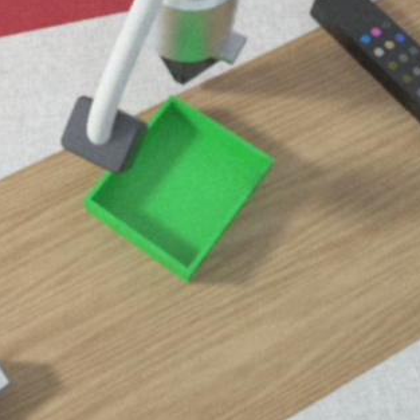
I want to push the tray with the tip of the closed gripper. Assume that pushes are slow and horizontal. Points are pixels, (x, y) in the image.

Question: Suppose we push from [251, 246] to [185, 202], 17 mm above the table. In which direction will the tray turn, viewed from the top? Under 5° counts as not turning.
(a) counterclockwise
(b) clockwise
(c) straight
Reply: b
